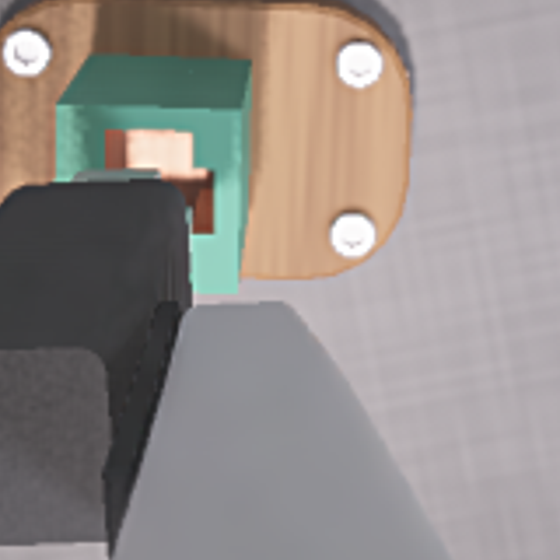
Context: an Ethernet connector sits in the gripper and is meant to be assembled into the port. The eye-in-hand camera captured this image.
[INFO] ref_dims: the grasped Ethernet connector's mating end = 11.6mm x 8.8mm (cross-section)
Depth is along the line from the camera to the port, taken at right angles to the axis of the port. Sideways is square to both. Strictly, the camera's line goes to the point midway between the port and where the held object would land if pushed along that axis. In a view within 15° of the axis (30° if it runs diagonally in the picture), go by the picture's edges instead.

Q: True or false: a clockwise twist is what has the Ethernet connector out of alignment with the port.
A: False
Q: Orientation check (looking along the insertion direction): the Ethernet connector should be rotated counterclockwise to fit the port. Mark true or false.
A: False
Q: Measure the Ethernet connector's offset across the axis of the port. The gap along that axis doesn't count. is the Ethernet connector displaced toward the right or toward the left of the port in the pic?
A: toward the left
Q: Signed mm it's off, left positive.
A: 1 mm
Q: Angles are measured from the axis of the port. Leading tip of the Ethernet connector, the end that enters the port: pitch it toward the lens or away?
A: Toward the lens
